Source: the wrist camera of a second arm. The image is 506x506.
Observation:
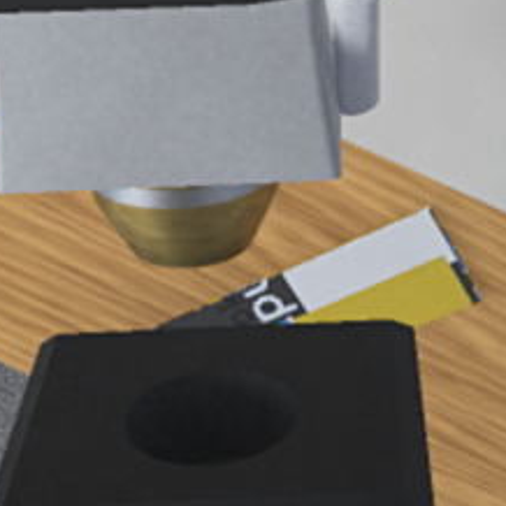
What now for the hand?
It's lined up and straight, so slide it straight in.
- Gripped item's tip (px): (192, 240)
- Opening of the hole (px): (212, 415)
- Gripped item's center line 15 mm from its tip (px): (174, 71)
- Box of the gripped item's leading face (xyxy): [131, 214, 253, 268]
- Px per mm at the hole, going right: 11.1
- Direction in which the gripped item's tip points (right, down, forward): [0.02, 0.87, 0.49]
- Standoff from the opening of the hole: 17.8 mm
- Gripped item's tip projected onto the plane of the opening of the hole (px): (211, 415)
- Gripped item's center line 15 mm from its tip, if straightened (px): (175, 71)
